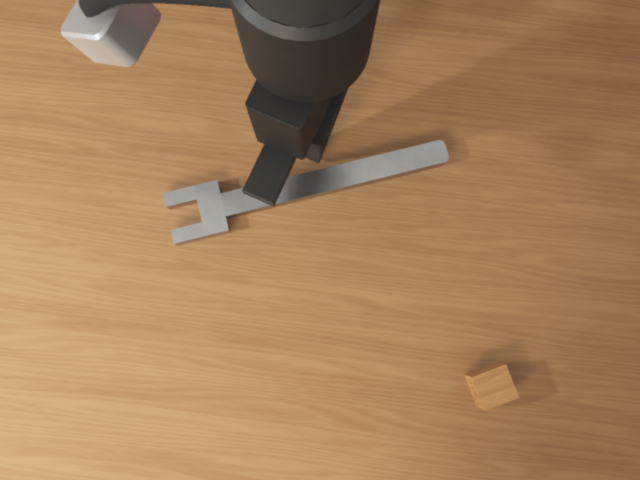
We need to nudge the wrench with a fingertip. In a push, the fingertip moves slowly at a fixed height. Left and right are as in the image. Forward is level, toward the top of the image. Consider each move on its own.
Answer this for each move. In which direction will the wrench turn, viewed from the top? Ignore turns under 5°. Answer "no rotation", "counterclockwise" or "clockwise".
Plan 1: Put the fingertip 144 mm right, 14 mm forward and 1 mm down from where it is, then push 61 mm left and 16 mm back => no rotation
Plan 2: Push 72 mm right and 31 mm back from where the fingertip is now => clockwise
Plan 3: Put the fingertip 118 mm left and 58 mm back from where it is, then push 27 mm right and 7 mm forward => no rotation
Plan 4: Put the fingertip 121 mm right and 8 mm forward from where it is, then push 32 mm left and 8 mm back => no rotation
